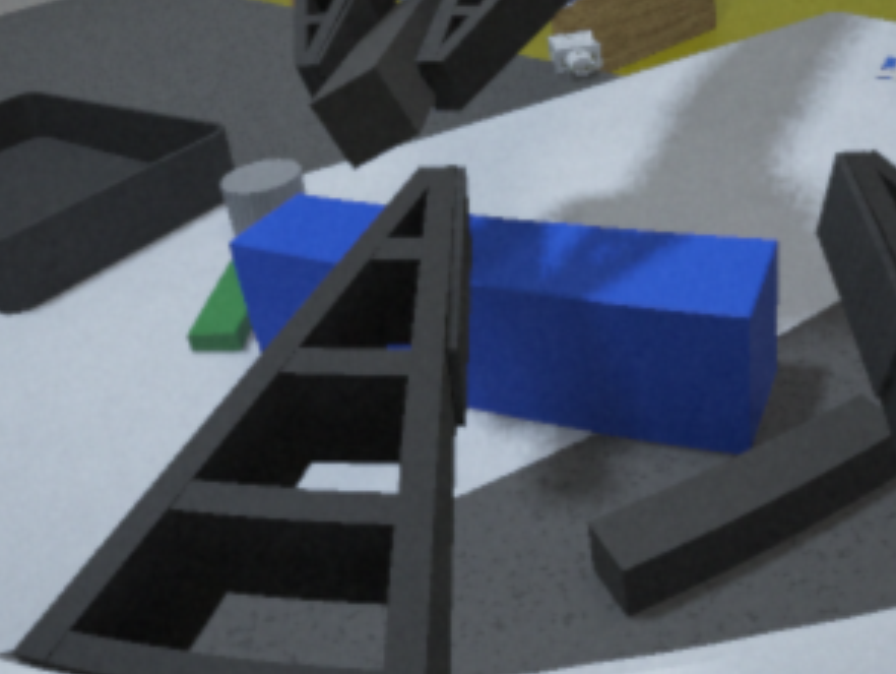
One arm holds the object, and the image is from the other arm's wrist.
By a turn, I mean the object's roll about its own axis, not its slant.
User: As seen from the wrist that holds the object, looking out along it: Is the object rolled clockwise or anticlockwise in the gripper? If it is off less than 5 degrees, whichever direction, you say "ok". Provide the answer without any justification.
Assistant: Clockwise

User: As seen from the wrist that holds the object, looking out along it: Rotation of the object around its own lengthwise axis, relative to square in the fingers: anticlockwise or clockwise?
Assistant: Clockwise

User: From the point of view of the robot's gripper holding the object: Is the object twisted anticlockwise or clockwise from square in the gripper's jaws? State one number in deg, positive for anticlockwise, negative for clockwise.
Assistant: -24

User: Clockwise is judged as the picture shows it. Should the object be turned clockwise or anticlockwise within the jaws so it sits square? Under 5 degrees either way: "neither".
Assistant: Clockwise
